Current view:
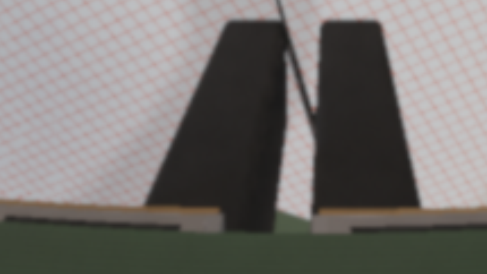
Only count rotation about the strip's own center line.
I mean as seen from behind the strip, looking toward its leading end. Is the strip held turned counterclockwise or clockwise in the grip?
Counterclockwise
